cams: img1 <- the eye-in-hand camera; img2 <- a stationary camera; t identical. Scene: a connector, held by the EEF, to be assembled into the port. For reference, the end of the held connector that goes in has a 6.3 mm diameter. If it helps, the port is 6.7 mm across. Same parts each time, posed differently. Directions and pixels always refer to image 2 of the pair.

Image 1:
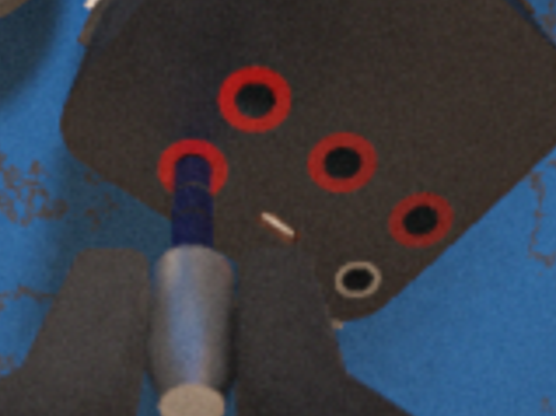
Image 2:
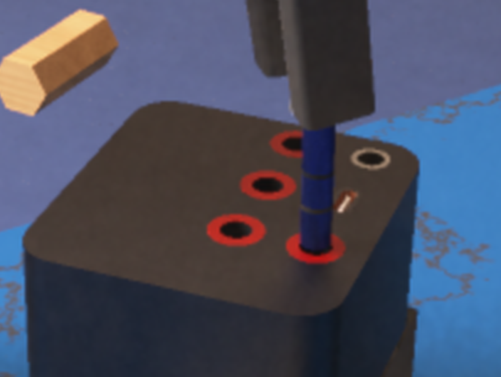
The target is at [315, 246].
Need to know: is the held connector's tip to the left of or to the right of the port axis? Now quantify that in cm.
Left, 0.01 cm

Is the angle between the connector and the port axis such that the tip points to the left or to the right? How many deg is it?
Right, 1°

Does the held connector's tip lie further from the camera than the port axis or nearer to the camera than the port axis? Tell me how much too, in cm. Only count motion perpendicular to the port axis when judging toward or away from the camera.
0.00 cm

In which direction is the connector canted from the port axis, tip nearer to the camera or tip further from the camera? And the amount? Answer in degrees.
Nearer, 2°
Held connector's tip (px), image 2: [315, 245]
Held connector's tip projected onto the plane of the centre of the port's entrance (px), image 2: [315, 247]

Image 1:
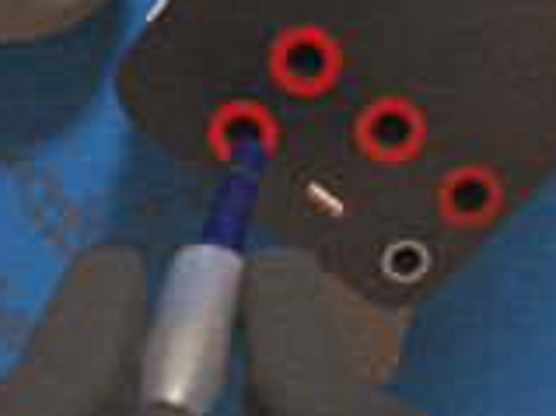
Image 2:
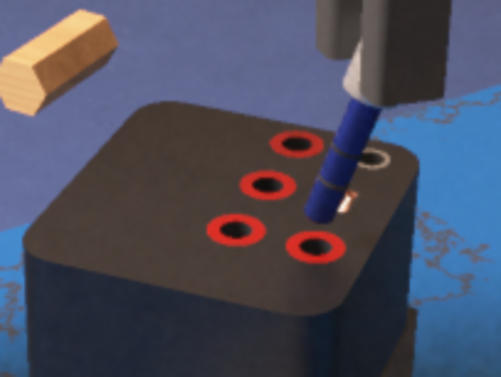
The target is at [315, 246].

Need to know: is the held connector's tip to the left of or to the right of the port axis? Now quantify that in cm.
0.00 cm

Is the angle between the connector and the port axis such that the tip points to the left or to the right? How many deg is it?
Left, 18°

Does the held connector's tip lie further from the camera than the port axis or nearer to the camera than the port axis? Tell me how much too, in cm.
Further, 0.19 cm

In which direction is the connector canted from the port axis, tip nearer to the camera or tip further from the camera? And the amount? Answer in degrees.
0°
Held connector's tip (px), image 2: [317, 217]
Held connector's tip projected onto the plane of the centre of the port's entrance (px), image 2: [316, 241]

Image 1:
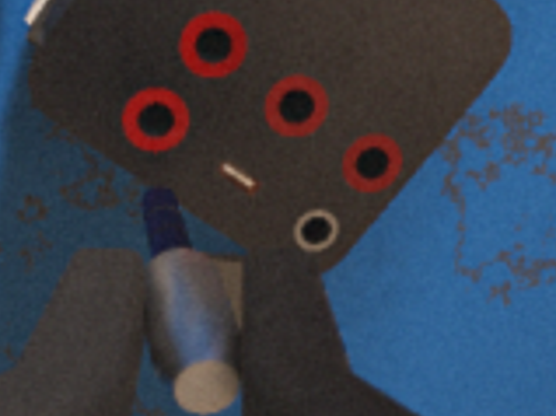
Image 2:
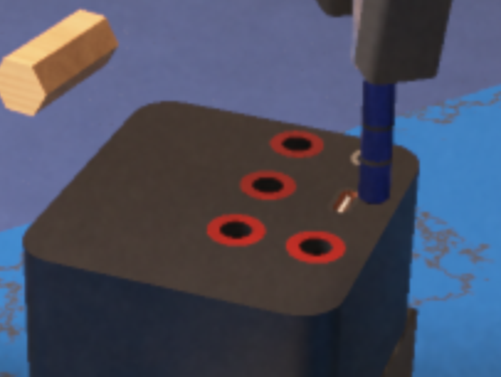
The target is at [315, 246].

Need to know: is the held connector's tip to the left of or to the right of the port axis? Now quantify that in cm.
Right, 1.08 cm

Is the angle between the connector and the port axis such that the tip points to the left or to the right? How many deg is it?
Right, 1°

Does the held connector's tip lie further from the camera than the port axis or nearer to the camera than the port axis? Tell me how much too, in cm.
Further, 0.41 cm

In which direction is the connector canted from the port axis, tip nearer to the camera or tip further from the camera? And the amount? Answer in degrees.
Nearer, 2°
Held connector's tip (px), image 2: [373, 199]
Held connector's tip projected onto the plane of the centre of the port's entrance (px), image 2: [371, 239]

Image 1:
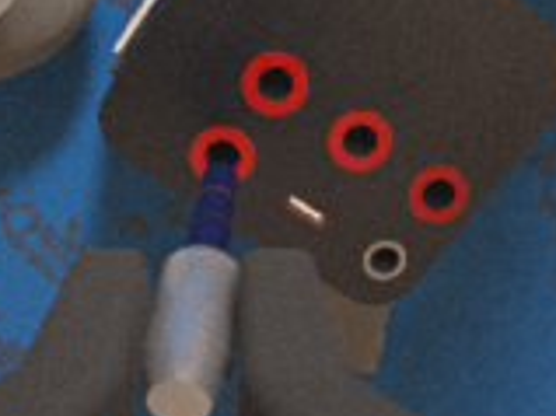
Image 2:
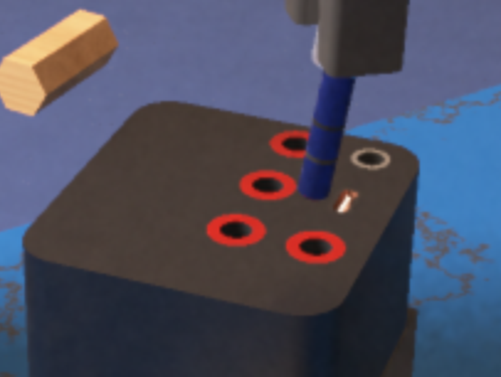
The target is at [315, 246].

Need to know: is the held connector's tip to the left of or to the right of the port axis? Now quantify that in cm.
Left, 0.11 cm

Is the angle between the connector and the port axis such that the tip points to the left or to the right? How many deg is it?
Left, 8°

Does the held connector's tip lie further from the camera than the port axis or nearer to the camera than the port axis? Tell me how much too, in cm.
Nearer, 0.04 cm

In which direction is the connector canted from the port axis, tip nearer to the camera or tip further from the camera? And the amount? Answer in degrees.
Further, 2°
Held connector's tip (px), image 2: [312, 194]
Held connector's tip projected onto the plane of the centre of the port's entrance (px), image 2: [310, 247]

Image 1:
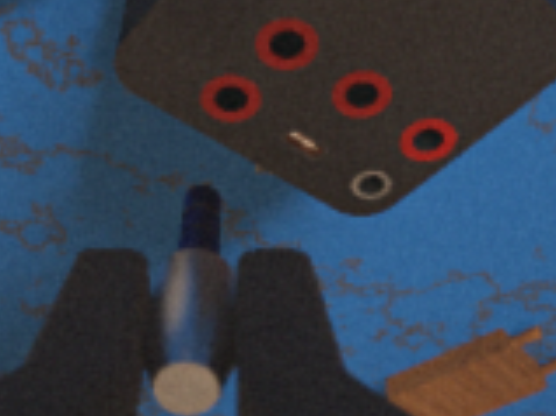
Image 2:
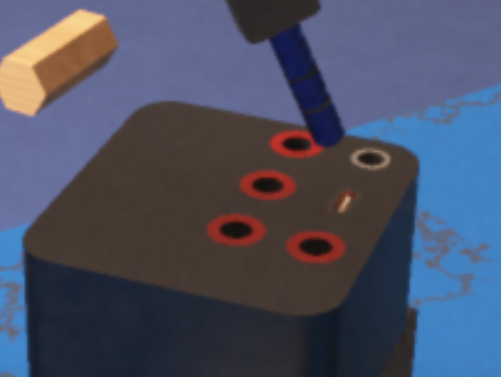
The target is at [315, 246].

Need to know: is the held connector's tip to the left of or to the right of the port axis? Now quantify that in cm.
Right, 0.18 cm

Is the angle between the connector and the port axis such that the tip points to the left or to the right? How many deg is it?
Right, 22°

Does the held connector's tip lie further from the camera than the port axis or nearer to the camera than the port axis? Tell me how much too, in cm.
Nearer, 0.39 cm

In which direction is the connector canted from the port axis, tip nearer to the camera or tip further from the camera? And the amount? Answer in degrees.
Further, 8°
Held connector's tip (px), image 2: [330, 139]
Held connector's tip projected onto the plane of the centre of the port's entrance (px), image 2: [324, 258]
